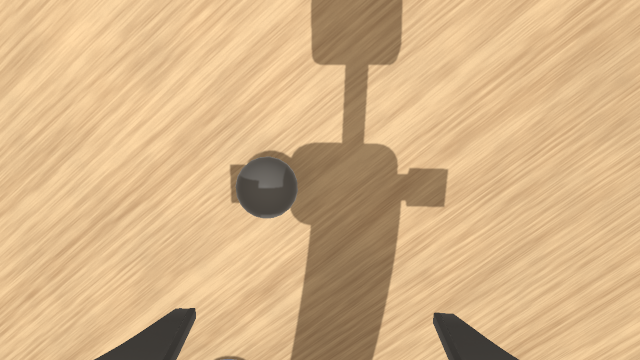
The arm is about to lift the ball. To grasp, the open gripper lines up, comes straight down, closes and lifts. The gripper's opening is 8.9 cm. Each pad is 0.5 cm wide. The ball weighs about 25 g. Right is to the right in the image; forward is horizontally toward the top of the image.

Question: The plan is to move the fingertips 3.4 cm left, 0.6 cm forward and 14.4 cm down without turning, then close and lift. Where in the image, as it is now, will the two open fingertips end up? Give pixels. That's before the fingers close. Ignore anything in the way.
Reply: [204, 185] and [332, 188]

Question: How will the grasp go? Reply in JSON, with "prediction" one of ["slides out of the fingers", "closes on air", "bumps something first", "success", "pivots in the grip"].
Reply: {"prediction": "success"}
